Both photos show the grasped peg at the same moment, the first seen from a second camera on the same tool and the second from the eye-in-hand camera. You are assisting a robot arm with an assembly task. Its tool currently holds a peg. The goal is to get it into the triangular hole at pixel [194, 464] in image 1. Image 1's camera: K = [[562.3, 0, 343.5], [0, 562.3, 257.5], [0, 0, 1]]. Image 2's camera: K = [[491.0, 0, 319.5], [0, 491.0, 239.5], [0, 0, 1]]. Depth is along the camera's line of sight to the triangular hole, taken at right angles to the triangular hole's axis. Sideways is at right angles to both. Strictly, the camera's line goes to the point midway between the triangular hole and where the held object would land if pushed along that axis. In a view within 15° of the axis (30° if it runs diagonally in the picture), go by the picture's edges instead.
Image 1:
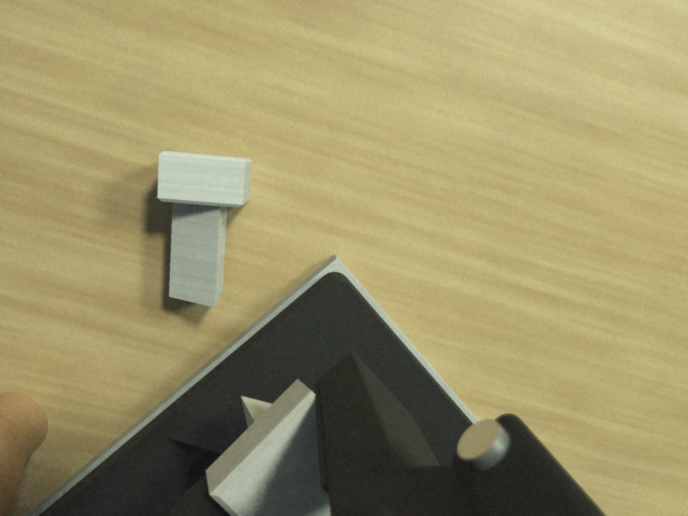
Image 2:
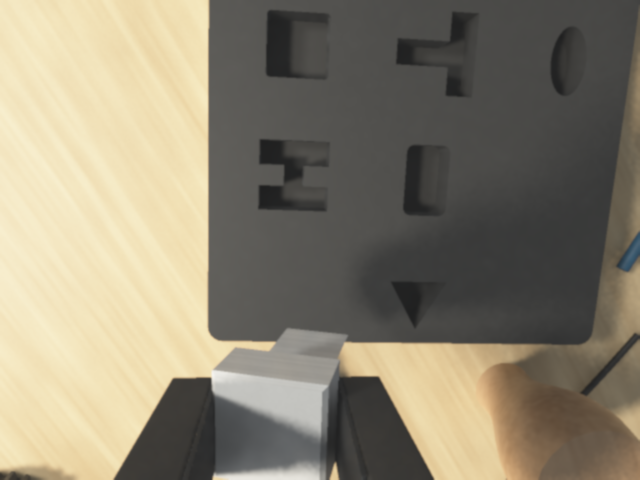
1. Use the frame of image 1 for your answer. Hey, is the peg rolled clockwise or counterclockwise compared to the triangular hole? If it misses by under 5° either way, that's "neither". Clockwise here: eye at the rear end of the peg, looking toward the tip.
neither
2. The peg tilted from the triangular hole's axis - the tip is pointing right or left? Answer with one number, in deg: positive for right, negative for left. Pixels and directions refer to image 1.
-9
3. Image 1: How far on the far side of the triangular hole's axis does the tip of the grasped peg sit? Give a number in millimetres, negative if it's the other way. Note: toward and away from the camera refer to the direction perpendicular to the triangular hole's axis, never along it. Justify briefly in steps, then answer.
Image 1: tip at x=268, y=424, triangular hole at x=194, y=464
Image 2: tip at x=316, y=348, triangular hole at x=417, y=297
Let g be the gap along the axis, d the offset away from image 1's camera, and s the offset to the right in image 1
s ≈ 16.9 mm
In image 1 it looks -13.2 mm out along the axis: 0.52 g + 0.85 d - 0.07 s = -13.2
In image 2 it looks -30.4 mm across the axis (right is positive): 0.98 d + 0.18 s = -30.4
Solving: g = 32.7 mm, d = -34.1 mm
Answer: -34.1
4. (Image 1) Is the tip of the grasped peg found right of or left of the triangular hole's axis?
right
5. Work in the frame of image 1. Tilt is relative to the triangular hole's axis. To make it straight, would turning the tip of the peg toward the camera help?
Yes
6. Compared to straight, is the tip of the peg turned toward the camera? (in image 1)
No
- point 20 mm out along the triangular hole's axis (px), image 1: x=181, y=503
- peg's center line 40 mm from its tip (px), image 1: x=304, y=481
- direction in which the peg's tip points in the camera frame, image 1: [-0.29, 0.03, 0.96]
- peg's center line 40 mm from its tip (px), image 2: x=273, y=424
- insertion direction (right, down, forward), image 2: [-0.08, -0.18, 0.98]
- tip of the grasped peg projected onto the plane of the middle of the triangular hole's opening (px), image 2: x=310, y=311
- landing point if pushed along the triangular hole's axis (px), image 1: x=274, y=374
